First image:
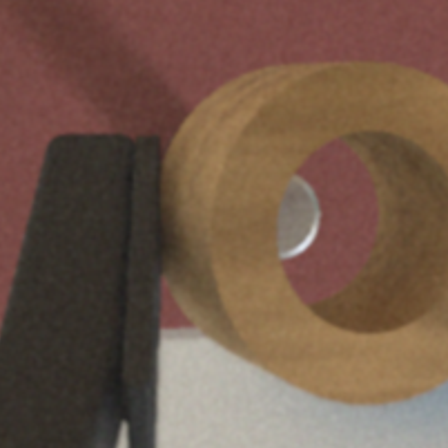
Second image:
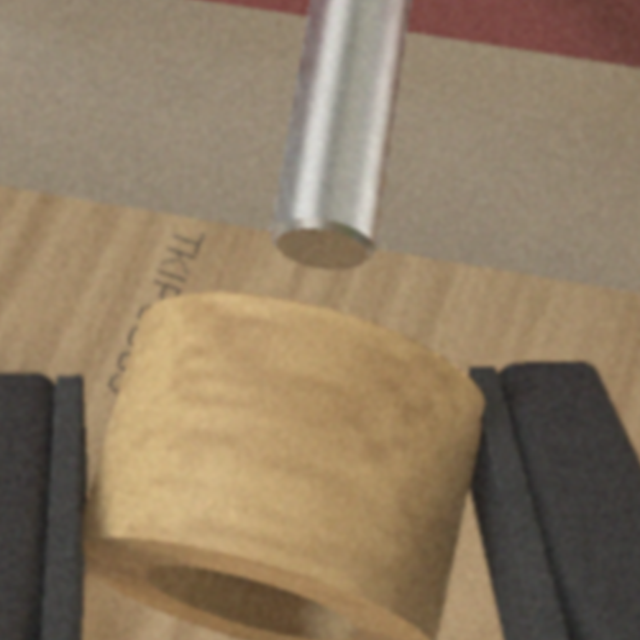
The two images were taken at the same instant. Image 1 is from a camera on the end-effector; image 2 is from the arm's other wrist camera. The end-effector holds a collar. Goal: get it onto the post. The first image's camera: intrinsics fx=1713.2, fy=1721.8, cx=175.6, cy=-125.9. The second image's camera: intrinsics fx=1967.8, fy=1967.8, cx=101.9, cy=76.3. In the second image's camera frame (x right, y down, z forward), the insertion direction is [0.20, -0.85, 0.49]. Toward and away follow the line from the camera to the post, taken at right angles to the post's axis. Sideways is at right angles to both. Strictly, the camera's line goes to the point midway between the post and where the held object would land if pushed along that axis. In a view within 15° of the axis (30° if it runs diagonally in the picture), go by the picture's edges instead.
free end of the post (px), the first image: x=278, y=215
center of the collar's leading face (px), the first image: x=296, y=214
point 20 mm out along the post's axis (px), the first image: x=330, y=247
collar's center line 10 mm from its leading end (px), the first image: x=332, y=222
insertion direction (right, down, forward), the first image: [-0.17, 0.06, 0.98]
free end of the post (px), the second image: x=321, y=249
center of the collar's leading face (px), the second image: x=310, y=366
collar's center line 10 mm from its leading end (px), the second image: x=280, y=483
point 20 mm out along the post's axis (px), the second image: x=284, y=479
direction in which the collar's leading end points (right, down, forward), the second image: [0.28, -0.86, 0.43]
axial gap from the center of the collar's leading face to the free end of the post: 10 mm
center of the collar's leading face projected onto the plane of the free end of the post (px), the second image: x=327, y=258
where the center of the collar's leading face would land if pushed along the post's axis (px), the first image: x=272, y=201

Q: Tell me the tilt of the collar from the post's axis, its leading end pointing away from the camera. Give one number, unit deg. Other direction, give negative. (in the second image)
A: -3.5

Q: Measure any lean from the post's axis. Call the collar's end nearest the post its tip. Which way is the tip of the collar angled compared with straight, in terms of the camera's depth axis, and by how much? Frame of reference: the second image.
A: Toward the camera, 3.5°

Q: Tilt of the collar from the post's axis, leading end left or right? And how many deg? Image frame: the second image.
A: right, 4.9°

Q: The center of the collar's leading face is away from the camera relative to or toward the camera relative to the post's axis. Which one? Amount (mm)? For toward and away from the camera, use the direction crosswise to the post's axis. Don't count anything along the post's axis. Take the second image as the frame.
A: away, 1 mm

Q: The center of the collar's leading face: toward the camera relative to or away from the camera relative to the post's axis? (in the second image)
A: away

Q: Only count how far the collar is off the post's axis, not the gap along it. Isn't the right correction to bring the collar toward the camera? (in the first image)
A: No

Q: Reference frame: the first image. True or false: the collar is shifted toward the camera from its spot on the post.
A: True
